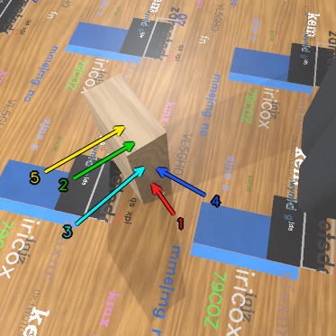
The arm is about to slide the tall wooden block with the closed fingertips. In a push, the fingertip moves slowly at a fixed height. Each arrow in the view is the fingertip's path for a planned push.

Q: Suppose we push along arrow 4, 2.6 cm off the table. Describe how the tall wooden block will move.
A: It slides along with almost no turn.
